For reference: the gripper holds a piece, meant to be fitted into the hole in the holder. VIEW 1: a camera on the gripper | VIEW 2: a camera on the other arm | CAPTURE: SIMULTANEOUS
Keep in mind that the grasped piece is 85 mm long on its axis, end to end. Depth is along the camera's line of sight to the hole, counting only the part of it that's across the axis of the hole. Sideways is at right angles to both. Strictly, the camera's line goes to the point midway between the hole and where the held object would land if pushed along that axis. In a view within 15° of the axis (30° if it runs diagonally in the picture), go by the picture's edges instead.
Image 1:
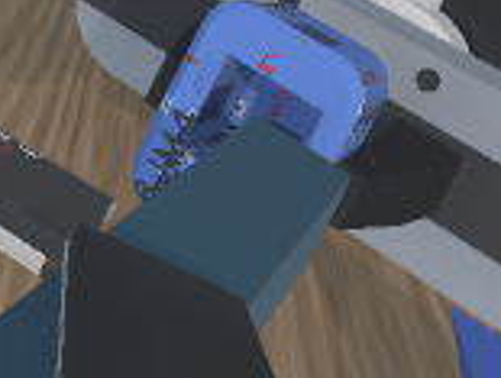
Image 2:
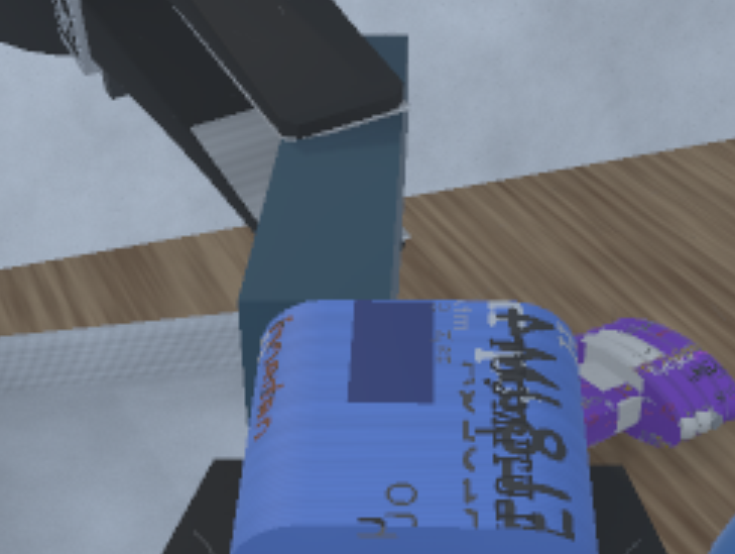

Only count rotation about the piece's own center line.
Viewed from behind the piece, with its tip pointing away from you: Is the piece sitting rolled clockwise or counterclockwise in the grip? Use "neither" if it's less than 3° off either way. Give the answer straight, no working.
neither
